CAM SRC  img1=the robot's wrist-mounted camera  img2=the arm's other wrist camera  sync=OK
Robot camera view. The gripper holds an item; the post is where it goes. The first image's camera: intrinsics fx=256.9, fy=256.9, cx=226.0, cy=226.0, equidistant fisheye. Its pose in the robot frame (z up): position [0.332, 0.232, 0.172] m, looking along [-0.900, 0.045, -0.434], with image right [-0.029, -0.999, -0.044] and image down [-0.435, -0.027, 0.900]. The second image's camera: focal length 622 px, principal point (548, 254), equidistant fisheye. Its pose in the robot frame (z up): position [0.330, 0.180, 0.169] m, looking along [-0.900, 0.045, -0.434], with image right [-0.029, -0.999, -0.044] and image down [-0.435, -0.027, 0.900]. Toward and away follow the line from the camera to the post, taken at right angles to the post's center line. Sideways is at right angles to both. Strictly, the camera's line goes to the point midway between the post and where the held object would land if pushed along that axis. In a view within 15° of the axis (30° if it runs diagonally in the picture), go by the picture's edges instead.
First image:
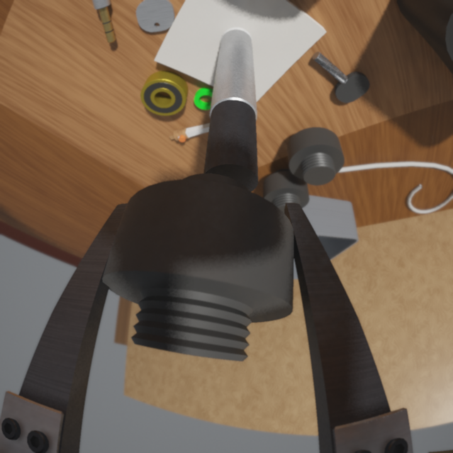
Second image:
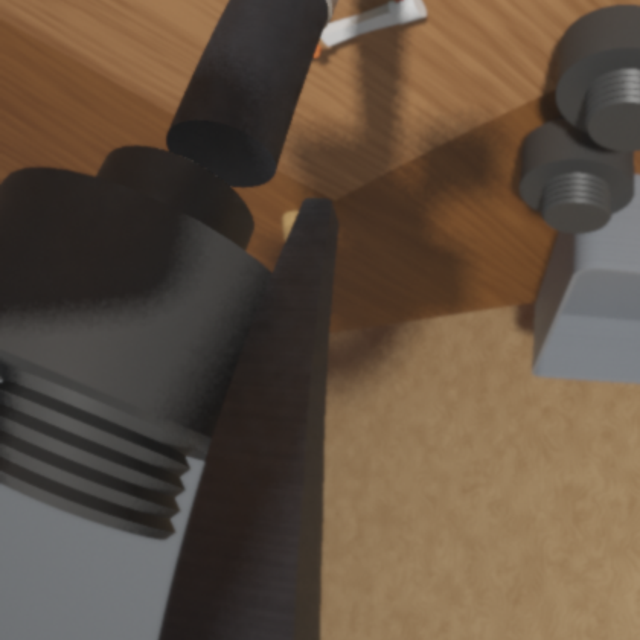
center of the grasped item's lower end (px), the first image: (213, 200)
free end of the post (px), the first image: (230, 181)
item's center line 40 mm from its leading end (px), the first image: (192, 324)
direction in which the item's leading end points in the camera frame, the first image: [0.11, -0.86, 0.50]
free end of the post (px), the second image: (220, 156)
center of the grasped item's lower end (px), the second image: (177, 198)
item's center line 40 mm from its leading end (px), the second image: (85, 448)
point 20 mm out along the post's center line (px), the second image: (183, 272)
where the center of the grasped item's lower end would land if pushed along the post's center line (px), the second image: (192, 156)
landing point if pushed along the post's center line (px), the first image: (215, 180)
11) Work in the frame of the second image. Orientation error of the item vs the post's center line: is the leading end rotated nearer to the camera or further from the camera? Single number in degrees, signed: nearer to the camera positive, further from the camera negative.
-0.8
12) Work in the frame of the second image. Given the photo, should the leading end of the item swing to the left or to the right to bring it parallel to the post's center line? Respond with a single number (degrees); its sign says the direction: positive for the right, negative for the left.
-5.8
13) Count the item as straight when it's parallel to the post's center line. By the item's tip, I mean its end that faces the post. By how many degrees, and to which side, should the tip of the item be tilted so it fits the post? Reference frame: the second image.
5.8° to the left
